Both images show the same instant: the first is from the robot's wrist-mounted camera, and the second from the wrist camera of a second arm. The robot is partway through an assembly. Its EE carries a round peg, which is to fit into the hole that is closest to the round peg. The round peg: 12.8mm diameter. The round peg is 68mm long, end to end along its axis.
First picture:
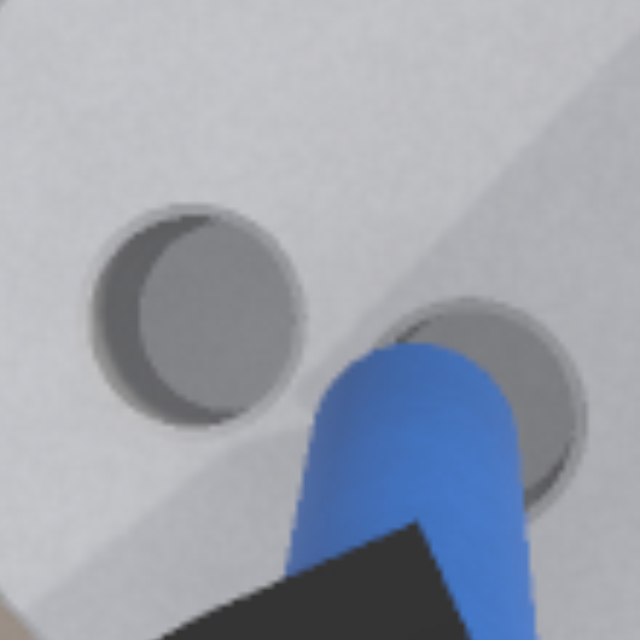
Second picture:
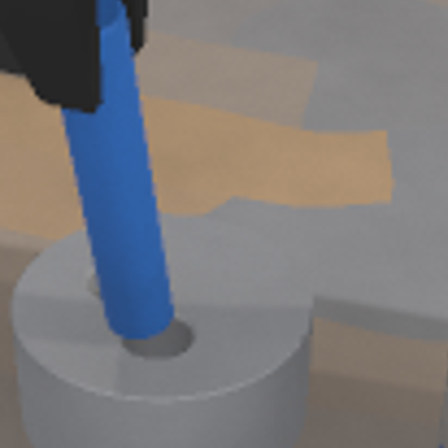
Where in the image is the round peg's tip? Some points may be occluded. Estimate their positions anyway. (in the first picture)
[414, 444]
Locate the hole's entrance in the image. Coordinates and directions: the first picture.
[468, 417]
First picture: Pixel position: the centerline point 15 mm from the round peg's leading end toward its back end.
[411, 505]
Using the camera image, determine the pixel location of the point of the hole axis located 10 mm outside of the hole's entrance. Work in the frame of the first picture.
[462, 425]
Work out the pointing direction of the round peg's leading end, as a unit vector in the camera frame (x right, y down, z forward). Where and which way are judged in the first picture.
[0.04, 0.00, 1.00]
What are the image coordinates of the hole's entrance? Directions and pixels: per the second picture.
[157, 334]
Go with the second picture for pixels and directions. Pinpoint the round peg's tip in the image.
[140, 316]
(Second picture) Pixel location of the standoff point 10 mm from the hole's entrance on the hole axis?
[157, 291]
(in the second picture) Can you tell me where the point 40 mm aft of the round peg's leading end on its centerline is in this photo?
[109, 153]
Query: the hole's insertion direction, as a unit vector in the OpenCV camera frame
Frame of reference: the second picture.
[-0.04, 0.76, 0.65]
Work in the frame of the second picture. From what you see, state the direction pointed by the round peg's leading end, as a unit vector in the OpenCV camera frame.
[0.06, 0.65, 0.76]
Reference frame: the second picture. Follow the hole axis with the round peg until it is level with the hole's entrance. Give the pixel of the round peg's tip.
[140, 329]
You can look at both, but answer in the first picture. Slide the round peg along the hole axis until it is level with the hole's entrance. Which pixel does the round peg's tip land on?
[416, 441]
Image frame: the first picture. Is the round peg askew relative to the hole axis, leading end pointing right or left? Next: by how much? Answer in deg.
Left, 2.5°
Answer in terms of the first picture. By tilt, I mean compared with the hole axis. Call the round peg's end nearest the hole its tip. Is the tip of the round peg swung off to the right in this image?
No.
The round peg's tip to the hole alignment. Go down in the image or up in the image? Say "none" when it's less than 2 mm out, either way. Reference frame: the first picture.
none
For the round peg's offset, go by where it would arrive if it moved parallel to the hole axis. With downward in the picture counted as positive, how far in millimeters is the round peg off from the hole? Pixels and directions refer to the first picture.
+1.5 mm
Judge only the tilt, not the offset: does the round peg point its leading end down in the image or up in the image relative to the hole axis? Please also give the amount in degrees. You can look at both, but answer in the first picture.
Up, 10.0°
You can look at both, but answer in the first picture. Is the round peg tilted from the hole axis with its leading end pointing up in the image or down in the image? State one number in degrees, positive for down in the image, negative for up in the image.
-10.0
